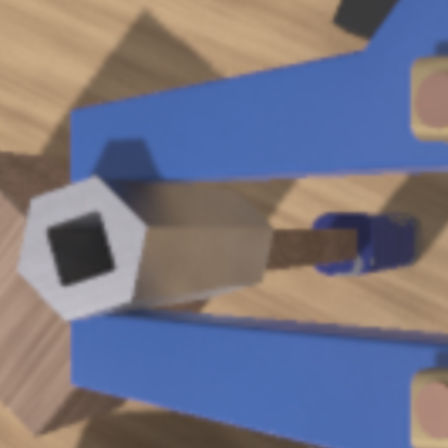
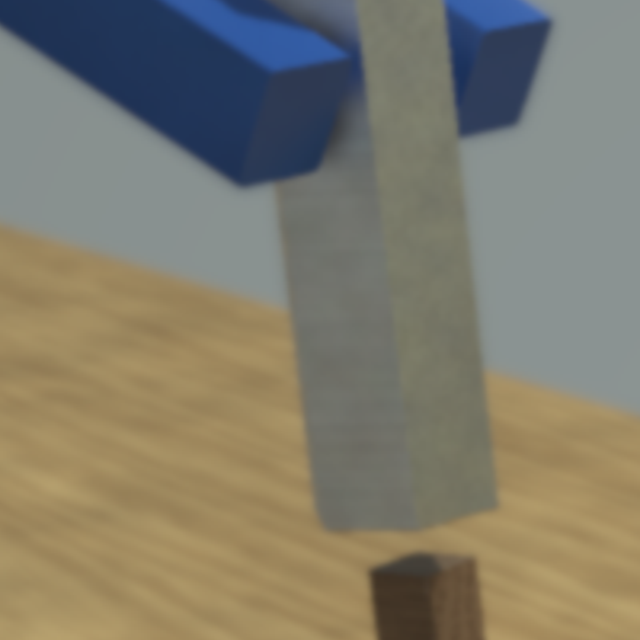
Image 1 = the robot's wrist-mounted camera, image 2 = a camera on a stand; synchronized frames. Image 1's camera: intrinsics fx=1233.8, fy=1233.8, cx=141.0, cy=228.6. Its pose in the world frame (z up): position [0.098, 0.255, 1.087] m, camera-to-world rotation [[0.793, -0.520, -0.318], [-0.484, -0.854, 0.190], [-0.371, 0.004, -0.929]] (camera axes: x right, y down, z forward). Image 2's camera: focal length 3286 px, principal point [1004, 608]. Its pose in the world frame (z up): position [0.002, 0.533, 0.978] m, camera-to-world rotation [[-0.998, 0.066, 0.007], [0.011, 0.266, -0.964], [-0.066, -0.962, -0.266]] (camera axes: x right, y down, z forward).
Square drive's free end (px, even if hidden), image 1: [233, 251]
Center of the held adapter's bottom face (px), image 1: [224, 243]
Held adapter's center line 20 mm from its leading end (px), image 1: [175, 245]
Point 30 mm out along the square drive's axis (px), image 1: [160, 256]
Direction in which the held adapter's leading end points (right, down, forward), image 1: [0.37, 0.00, 0.93]
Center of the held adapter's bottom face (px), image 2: [406, 510]
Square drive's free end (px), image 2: [422, 563]
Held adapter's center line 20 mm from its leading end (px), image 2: [376, 259]
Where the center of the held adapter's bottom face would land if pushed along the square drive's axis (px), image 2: [412, 567]
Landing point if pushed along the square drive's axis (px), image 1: [233, 243]

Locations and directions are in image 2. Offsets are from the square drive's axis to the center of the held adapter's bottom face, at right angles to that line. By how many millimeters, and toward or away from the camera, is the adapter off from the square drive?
0.9 mm toward the camera.

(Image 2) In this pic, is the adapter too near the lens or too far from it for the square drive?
Too near

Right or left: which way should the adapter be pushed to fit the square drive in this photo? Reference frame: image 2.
It should be pushed to the right.

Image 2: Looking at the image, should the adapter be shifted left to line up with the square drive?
No

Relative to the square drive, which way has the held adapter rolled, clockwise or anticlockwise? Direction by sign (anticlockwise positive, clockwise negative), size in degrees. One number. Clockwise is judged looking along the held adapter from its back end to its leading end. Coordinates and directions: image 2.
17

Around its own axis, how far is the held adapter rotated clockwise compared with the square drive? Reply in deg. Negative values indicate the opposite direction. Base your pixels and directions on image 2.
-17
